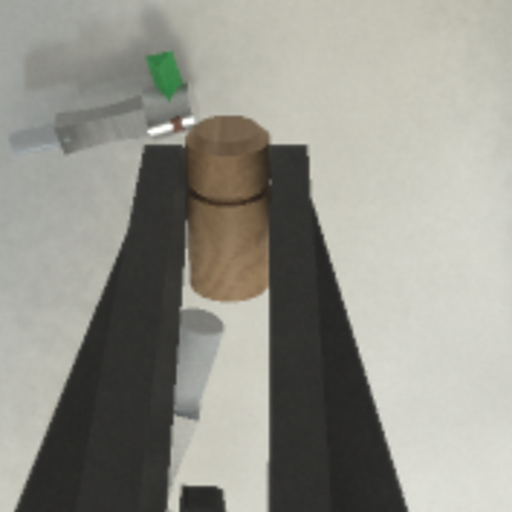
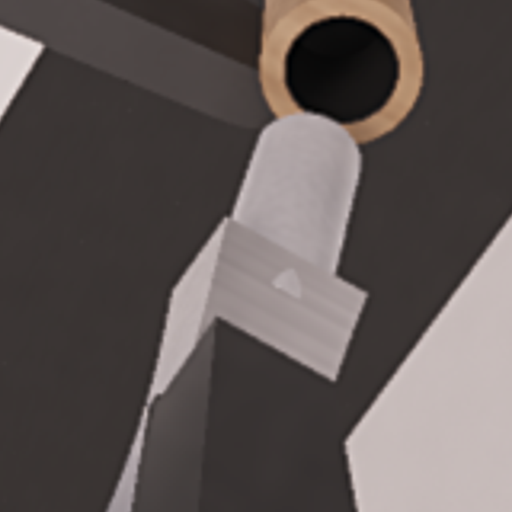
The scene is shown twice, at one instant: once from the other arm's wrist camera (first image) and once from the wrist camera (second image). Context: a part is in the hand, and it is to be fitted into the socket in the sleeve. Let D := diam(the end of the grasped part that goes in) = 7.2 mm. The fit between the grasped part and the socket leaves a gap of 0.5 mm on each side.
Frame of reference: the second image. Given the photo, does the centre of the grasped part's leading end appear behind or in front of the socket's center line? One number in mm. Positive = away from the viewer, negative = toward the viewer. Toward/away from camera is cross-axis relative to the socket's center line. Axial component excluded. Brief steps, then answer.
The second image: leading end at [309, 154], socket at [341, 70]
The first image: leading end at [201, 321], socket at [230, 280]
Let g be the gap along the axis, d the offset away from the second image's camera, and s the offset to the right in the second image
s ≈ -2.5 mm
In the second image it looks 5.6 mm out along the axis: 0.35 g + 0.94 d + 0.03 s = 5.6
In the first image it looks 5.9 mm out along the axis: 0.85 g - 0.3 d - 0.43 s = 5.9
Solving: g = 6.9 mm, d = 3.5 mm
Answer: 3.5

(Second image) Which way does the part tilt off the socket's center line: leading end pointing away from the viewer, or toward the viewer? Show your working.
If it were straight, the part would be seen about 24° from end-on
It's seen about 38° from end-on
Its tail end leans 38 - 24 = 14° away from the viewer, so its leading end points toward the viewer
Answer: Toward
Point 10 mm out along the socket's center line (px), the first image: [231, 338]
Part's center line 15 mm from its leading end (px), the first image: [175, 402]
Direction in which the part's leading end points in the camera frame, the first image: [0.29, -0.91, -0.30]
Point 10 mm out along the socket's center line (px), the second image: [345, 124]
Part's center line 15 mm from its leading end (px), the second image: [265, 302]
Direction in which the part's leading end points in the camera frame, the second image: [0.19, -0.51, 0.84]
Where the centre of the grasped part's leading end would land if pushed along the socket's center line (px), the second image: [308, 116]
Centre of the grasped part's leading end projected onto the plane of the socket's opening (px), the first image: [200, 281]

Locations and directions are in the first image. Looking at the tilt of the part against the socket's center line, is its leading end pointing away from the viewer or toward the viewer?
Away

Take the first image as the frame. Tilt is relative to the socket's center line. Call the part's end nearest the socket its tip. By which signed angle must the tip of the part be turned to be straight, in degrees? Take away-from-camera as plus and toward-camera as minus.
-2°
